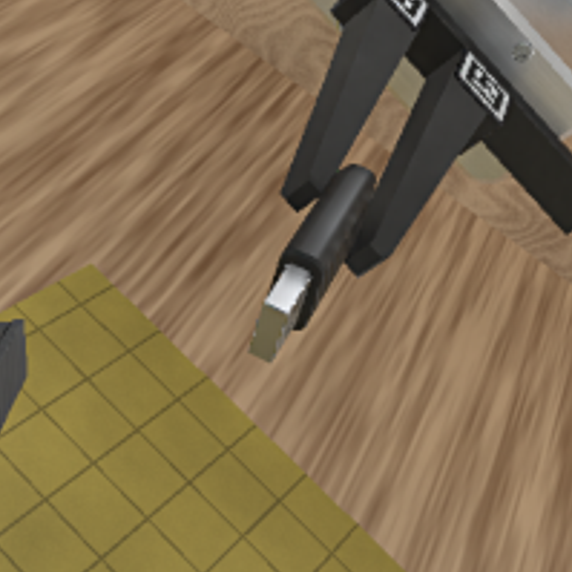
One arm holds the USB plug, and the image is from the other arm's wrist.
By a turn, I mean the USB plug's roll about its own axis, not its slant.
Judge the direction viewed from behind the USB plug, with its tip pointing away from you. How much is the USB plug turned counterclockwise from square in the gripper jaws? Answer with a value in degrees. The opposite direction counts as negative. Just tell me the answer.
-29
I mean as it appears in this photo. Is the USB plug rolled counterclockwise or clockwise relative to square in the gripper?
Counterclockwise
